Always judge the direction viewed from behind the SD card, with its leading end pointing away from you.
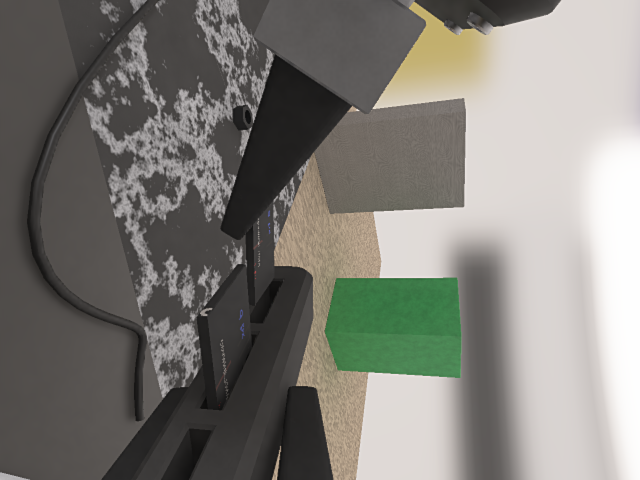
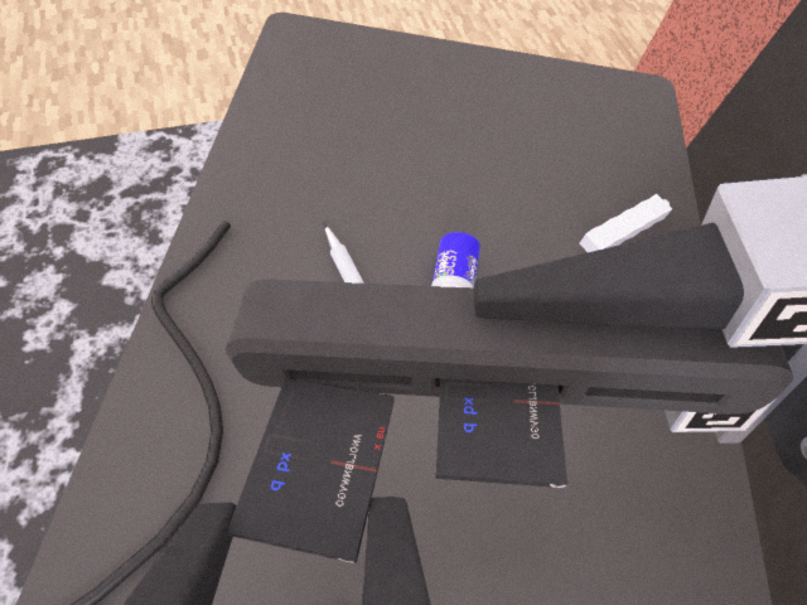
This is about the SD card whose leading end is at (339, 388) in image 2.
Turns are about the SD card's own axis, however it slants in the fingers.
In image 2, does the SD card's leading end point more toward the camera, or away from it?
Away

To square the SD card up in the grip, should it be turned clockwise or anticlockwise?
Clockwise

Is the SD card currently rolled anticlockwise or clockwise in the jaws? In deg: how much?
2.2° anticlockwise
